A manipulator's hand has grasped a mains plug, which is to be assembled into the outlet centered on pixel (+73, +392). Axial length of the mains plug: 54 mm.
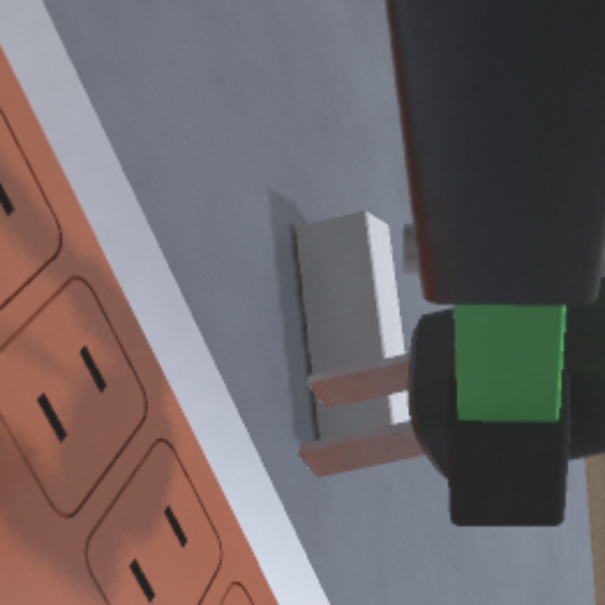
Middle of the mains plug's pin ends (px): (310, 426)
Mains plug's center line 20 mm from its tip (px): (439, 398)
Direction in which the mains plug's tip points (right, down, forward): [-0.96, 0.21, 0.20]

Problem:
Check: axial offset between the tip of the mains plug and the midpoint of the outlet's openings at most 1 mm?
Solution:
No
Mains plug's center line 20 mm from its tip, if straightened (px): (438, 400)
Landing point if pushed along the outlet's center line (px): (163, 456)

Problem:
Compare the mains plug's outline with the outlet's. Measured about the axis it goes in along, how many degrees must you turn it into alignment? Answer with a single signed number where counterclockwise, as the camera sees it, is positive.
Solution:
-21 degrees

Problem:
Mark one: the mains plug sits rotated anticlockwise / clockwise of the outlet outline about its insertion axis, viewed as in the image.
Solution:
anticlockwise

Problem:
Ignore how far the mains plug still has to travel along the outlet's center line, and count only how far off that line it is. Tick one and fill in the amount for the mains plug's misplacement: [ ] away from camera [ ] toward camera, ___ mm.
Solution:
Away from camera, 19 mm

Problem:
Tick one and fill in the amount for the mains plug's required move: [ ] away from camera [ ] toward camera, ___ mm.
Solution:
Toward camera, 19 mm

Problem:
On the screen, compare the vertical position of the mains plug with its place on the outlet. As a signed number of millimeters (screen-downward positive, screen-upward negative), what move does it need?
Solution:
-11 mm

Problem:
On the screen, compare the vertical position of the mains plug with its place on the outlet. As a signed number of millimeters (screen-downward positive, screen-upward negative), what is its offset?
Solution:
+11 mm

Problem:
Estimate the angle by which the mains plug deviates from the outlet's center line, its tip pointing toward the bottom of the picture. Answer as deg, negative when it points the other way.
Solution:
1

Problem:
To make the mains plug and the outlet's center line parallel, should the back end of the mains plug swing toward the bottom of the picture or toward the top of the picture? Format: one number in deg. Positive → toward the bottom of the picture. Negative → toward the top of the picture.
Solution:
1

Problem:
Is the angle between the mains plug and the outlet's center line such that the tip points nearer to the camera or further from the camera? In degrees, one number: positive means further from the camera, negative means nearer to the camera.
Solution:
-1
